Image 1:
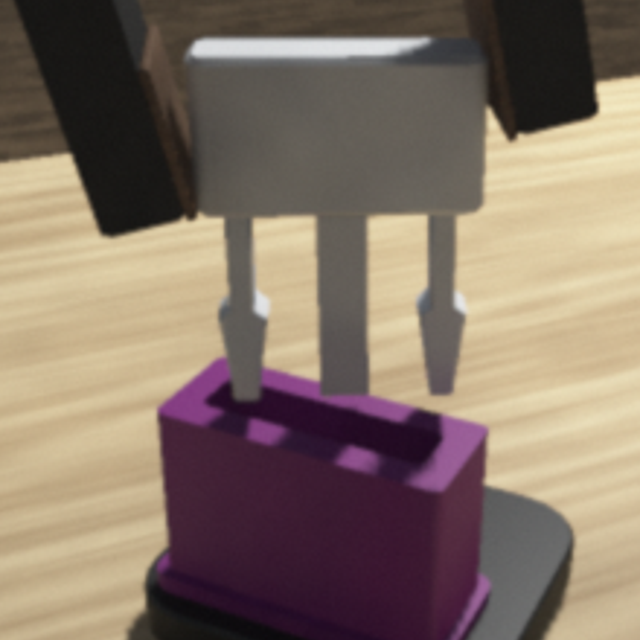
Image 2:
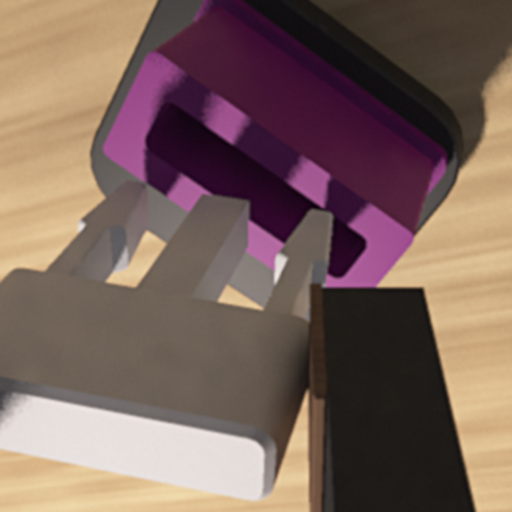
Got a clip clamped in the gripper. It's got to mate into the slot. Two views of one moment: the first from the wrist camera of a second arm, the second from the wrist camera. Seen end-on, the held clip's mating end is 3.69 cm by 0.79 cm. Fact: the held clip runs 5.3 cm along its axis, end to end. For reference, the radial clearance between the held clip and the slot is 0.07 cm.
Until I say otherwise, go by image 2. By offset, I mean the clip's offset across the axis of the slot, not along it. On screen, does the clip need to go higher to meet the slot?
Yes
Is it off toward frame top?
No
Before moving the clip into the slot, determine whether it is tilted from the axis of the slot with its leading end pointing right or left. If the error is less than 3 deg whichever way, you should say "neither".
neither
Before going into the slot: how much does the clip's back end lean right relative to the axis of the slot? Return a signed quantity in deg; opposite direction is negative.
1
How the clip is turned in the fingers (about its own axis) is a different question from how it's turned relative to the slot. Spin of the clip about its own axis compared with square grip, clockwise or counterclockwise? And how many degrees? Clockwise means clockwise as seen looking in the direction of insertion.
Clockwise, 3 deg
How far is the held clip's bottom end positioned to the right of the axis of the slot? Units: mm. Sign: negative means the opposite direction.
-3.7
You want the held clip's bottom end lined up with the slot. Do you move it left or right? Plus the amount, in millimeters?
Right, 3.7 mm
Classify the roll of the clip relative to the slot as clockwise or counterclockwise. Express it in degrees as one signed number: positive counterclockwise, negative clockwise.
28
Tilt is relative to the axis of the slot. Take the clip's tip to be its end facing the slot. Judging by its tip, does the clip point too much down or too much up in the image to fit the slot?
up
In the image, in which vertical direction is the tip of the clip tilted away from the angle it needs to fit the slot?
Up
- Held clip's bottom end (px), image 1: [344, 384]
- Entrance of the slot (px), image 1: [322, 419]
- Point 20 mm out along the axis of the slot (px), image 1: [320, 304]
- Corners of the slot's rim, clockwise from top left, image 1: [199, 403], [230, 376], [447, 435], [422, 466]
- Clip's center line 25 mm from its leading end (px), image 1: [341, 235]
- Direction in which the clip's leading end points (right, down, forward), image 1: [-0.02, 0.88, 0.47]
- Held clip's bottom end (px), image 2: [226, 219]
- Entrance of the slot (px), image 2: [256, 193]
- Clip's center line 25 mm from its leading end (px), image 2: [173, 303]
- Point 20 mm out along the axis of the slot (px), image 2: [217, 250]
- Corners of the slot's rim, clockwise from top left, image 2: [165, 97], [371, 242], [339, 282], [140, 145]
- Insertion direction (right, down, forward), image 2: [0.23, -0.57, 0.79]
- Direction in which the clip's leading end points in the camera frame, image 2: [0.22, -0.60, 0.77]
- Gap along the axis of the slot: 4.4 mm
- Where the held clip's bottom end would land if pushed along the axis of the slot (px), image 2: [234, 207]
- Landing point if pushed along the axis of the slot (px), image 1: [344, 408]
